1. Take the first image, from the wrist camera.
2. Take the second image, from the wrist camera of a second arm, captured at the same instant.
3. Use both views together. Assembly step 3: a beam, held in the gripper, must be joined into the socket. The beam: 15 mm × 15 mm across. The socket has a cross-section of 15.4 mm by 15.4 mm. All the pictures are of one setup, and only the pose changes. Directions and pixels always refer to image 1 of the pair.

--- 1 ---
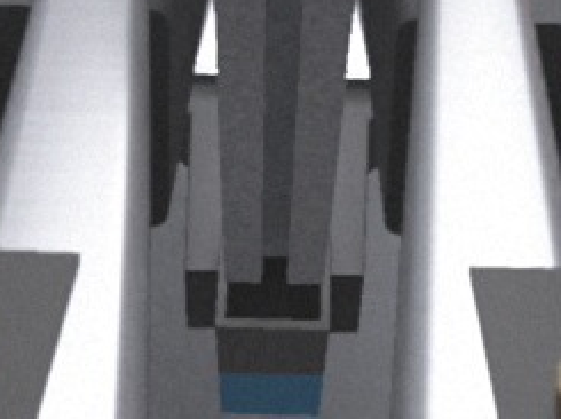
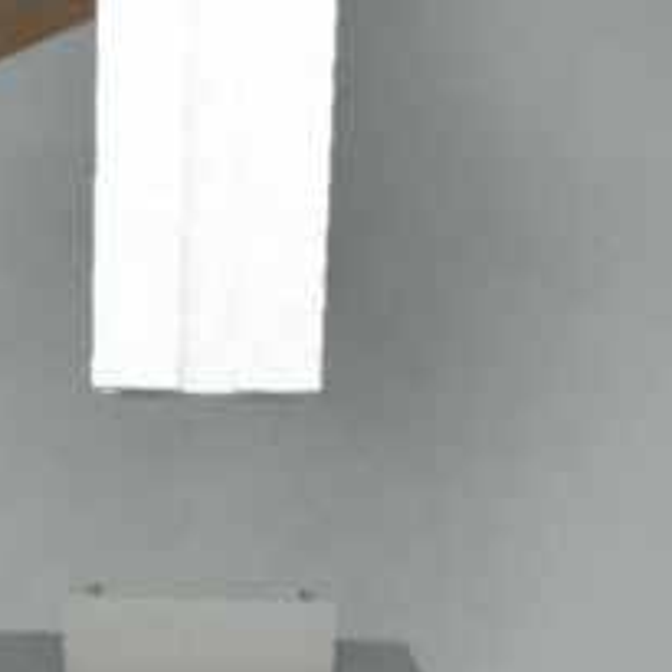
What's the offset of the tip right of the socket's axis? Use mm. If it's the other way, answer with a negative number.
0.0

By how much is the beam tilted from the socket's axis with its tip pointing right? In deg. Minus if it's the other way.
0.0

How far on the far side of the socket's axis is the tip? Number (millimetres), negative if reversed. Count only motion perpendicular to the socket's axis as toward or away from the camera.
0.0

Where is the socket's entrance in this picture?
[274, 272]

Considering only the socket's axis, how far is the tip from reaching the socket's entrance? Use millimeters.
13.9 mm

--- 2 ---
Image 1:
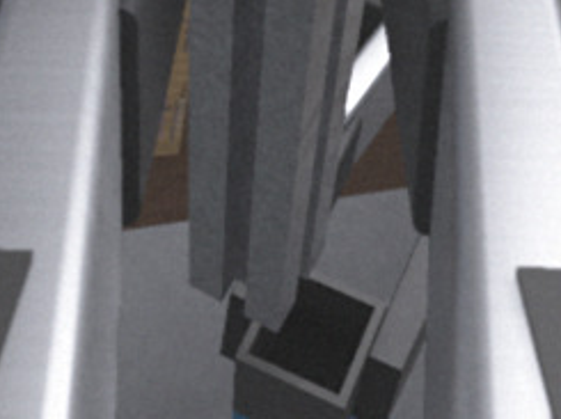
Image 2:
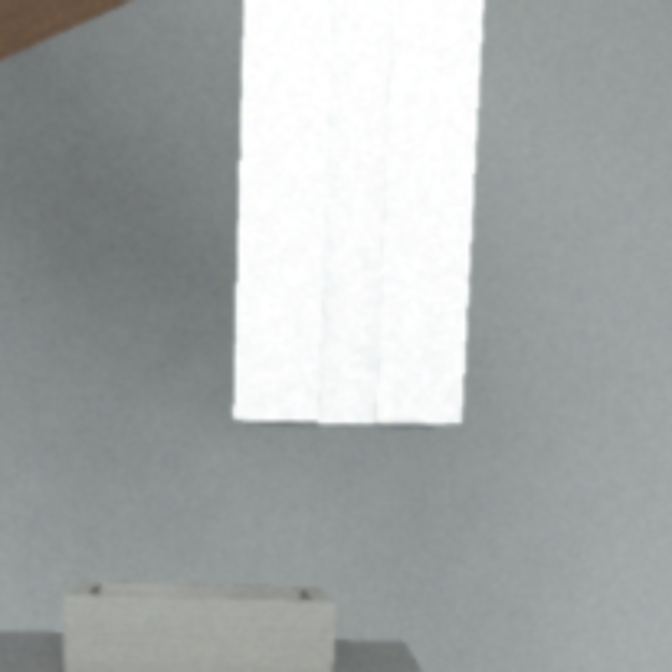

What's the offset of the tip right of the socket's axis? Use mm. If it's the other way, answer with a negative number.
-9.5

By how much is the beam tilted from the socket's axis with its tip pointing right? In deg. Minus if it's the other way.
-0.4

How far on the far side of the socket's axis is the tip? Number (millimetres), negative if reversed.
3.2

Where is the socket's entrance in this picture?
[312, 329]

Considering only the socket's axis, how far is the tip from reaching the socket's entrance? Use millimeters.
12.0 mm

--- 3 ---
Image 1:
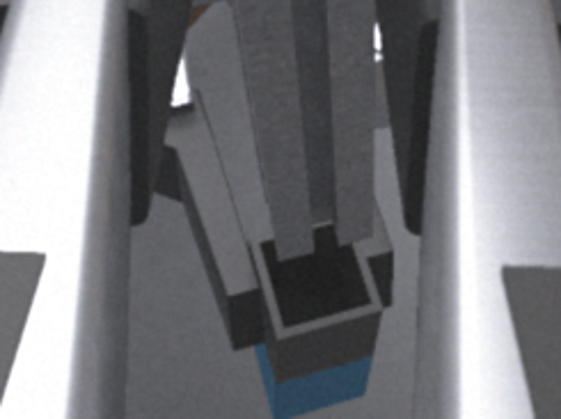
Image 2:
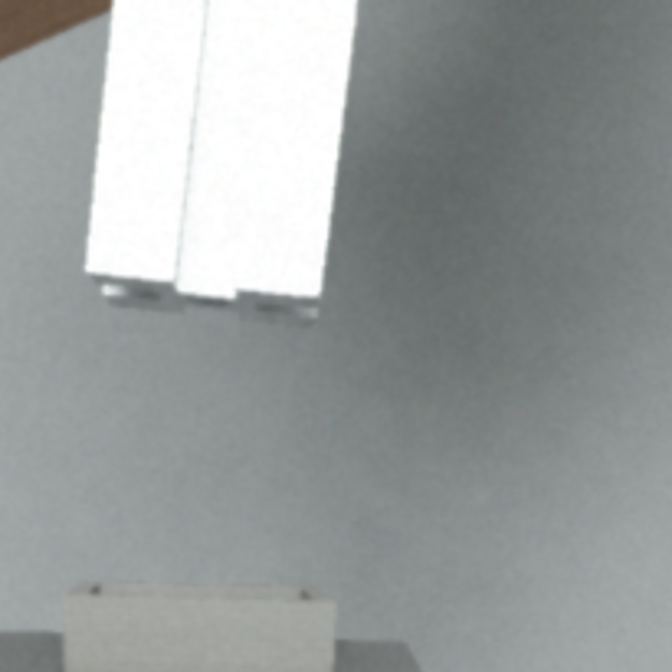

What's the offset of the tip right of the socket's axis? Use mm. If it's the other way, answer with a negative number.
-1.0

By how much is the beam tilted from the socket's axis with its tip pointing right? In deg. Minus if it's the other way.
3.9

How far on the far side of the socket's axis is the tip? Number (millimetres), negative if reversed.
2.6

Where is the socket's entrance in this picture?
[314, 272]

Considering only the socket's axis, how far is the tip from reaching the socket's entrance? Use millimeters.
20.0 mm

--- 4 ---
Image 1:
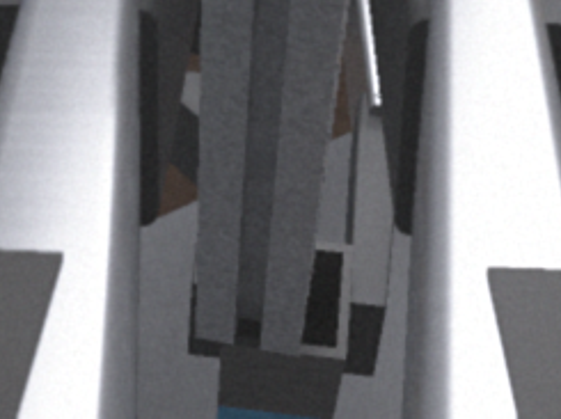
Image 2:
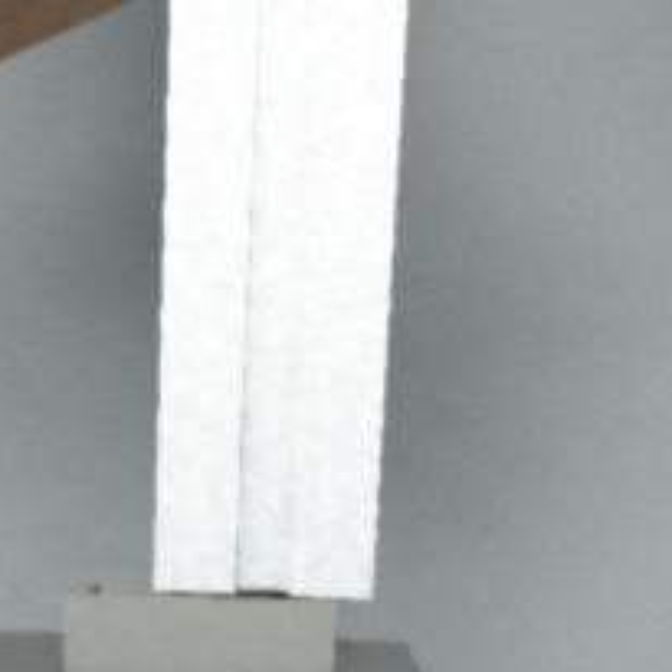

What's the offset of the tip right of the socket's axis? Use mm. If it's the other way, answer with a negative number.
-4.8

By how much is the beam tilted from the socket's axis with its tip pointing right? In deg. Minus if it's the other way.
0.4

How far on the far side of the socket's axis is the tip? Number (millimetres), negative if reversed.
-1.9

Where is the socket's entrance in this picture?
[289, 292]

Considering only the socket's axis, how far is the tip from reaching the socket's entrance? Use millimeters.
0.5 mm

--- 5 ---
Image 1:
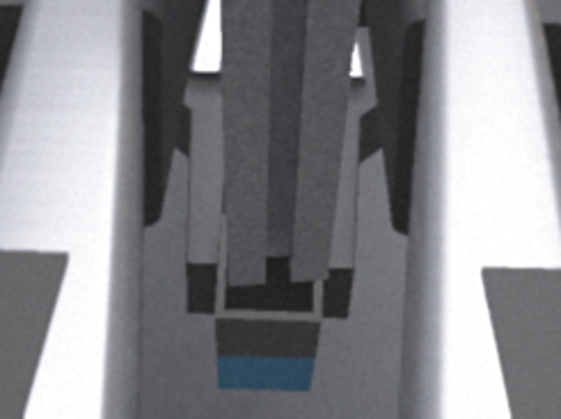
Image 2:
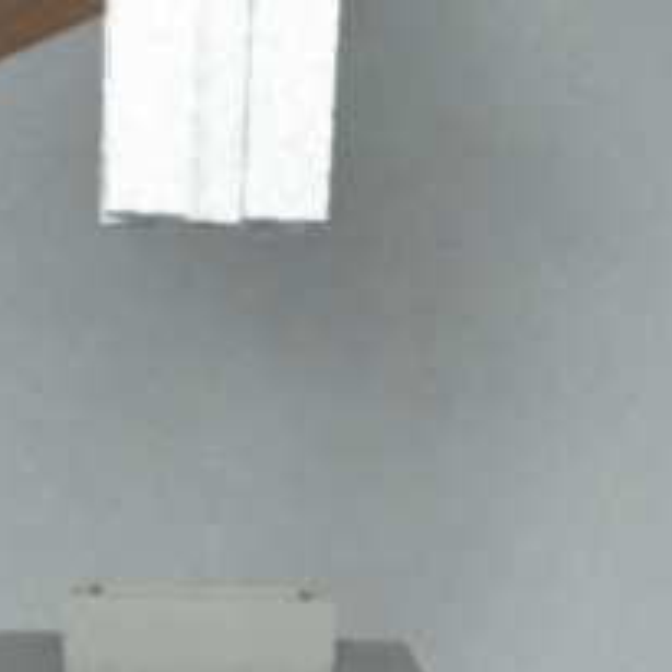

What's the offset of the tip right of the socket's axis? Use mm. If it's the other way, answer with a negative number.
0.4

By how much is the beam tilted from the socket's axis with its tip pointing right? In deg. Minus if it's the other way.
0.7

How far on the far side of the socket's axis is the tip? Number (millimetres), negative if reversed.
-4.7

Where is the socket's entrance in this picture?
[270, 266]

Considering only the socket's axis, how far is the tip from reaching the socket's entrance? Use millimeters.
26.1 mm
